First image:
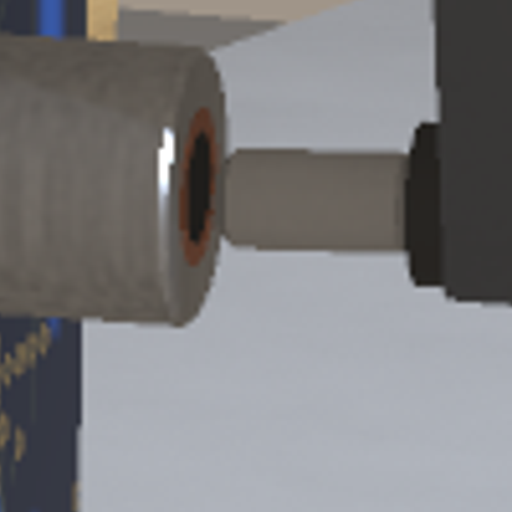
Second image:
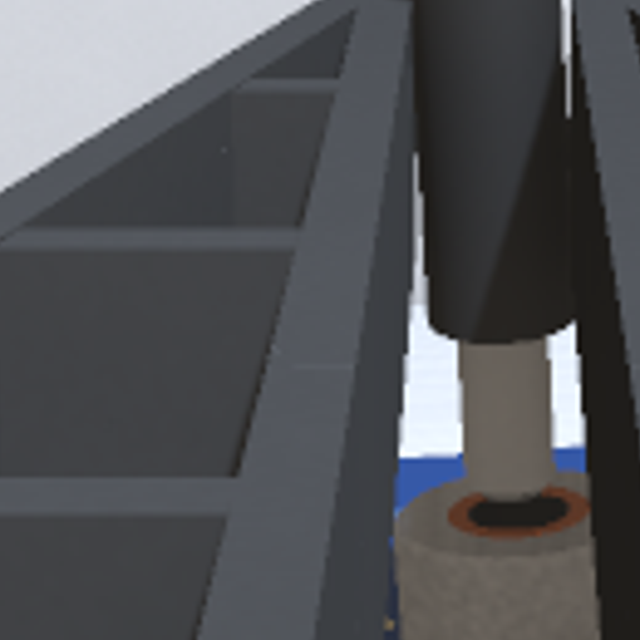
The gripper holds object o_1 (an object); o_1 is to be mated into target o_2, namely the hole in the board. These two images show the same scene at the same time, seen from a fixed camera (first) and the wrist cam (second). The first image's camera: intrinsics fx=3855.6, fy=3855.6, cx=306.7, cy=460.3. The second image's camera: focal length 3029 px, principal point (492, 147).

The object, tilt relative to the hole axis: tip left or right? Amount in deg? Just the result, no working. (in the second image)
left, 1°
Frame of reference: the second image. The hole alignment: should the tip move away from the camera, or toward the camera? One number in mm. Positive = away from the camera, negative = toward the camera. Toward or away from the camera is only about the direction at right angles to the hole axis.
-0.6
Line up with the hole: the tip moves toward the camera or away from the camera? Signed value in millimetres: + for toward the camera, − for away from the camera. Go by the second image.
+0.6
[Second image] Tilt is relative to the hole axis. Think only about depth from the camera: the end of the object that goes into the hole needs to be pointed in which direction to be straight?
Toward the camera
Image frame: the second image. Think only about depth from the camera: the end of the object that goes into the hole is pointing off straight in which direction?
Away from the camera
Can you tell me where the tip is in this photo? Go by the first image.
(222, 197)
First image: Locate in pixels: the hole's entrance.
(198, 187)
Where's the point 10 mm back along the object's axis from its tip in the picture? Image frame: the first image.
(401, 203)
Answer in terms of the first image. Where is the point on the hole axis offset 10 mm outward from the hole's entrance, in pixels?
(378, 199)
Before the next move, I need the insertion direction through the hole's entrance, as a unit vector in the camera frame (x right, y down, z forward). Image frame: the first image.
[-0.98, -0.08, 0.19]
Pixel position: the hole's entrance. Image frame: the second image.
(518, 511)
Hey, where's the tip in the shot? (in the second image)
(510, 489)
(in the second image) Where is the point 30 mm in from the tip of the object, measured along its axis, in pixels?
(485, 8)
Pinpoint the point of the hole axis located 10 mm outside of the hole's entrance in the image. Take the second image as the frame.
(507, 354)
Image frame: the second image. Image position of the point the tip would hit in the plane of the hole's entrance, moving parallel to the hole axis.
(512, 508)
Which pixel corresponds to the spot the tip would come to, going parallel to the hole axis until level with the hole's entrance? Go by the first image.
(199, 196)
